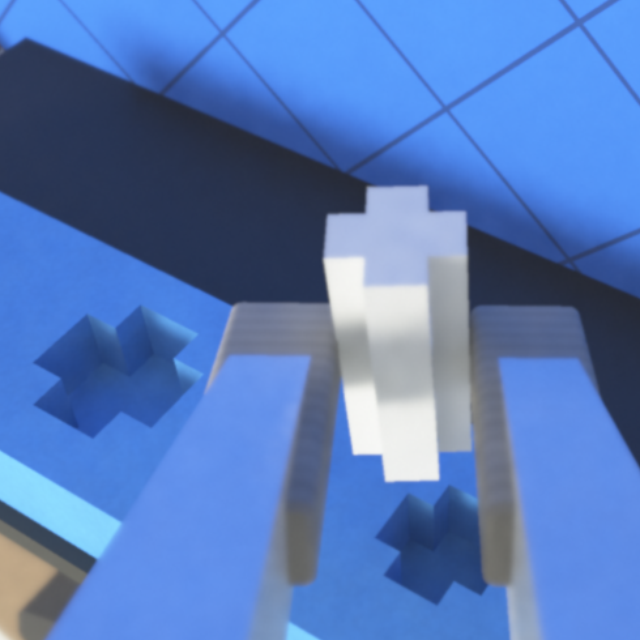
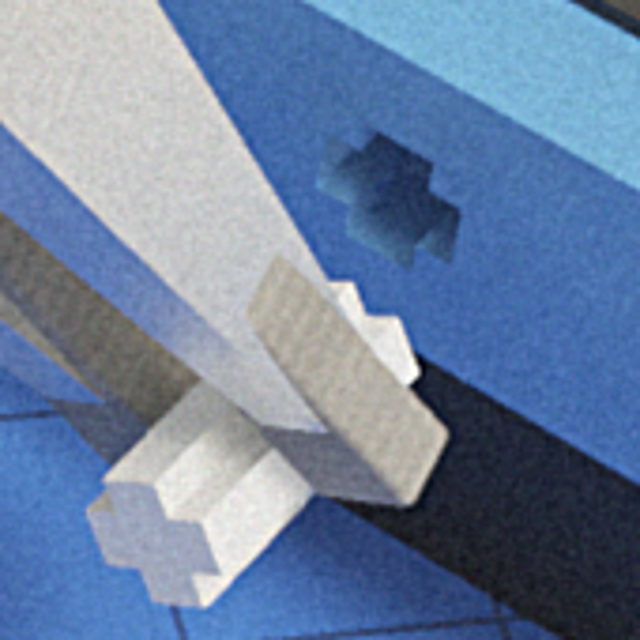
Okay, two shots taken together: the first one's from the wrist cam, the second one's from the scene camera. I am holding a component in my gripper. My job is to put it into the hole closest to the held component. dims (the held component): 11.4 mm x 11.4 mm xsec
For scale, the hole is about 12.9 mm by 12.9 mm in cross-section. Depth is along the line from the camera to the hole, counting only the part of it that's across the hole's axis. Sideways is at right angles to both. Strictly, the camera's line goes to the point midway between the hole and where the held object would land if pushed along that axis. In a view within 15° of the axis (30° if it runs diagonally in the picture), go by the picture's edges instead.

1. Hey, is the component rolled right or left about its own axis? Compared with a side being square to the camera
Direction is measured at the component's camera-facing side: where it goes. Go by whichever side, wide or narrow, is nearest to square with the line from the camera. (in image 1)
Left

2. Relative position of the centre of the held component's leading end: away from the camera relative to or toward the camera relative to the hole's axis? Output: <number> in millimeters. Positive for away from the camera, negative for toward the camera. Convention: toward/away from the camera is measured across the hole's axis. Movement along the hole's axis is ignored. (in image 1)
5.0

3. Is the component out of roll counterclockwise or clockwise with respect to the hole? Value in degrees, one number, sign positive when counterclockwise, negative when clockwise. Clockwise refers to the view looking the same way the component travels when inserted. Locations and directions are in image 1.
32

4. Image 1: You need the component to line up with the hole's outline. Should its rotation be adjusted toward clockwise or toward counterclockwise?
It should be adjusted toward clockwise.

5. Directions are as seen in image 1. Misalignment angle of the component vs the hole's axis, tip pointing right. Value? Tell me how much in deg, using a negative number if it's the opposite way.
2

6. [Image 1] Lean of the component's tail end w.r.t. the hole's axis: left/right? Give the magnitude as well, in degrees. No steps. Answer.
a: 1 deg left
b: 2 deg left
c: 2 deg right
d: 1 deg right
b

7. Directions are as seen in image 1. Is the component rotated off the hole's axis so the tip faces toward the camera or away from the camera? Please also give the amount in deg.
Away, 1 deg
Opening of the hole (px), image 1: [443, 542]
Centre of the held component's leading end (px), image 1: [412, 431]
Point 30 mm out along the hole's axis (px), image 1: [444, 356]
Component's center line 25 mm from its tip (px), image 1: [397, 255]
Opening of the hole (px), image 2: [388, 198]
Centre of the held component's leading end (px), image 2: [349, 342]
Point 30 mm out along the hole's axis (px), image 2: [170, 413]
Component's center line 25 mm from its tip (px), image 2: [171, 525]
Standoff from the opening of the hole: 12.6 mm
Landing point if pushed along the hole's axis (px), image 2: [438, 252]
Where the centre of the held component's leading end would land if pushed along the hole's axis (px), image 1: [414, 501]
